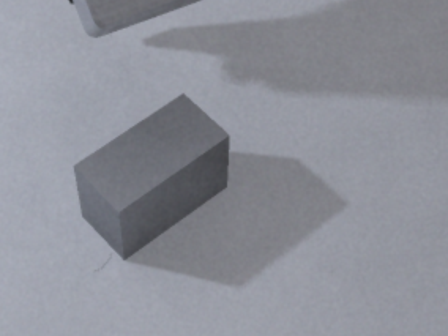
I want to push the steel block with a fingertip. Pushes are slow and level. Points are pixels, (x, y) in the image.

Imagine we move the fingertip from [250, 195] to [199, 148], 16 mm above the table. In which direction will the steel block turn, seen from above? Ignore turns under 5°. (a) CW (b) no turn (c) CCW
c
